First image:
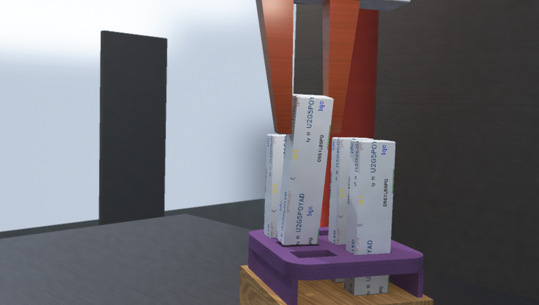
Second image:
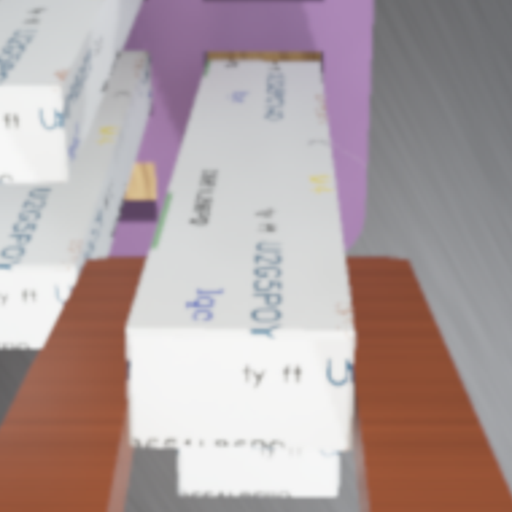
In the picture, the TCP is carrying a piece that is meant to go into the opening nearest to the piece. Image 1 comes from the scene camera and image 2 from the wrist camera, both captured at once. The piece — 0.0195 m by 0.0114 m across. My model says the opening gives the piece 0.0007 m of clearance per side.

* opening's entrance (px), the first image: (297, 243)
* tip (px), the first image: (296, 241)
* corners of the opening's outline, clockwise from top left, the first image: (275, 241), (310, 240), (320, 245), (283, 247)
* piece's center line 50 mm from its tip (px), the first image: (306, 149)
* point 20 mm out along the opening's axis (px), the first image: (298, 206)
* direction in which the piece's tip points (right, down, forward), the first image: [-0.09, 0.98, 0.20]
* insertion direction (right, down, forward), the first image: [-0.03, 1.00, 0.08]
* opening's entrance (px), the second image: (263, 84)
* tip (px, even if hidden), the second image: (263, 91)
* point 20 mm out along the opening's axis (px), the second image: (262, 143)
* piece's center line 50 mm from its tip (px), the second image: (252, 232)
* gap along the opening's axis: 1.0 mm
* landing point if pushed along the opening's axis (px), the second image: (263, 89)
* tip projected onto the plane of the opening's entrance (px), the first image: (296, 243)

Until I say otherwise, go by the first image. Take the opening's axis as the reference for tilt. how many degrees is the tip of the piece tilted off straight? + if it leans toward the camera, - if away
-7°

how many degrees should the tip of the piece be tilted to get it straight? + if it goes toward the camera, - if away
+7°

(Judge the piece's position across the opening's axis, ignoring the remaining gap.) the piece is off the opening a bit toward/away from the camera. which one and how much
away, 0.9 mm

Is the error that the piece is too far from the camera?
Yes

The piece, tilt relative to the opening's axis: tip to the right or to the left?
left

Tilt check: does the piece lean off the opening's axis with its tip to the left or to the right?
left

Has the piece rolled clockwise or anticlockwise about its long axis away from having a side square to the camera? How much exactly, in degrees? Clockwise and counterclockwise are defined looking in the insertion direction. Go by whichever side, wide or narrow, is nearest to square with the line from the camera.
anticlockwise, 23°

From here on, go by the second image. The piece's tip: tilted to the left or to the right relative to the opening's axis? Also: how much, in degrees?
right, 1°
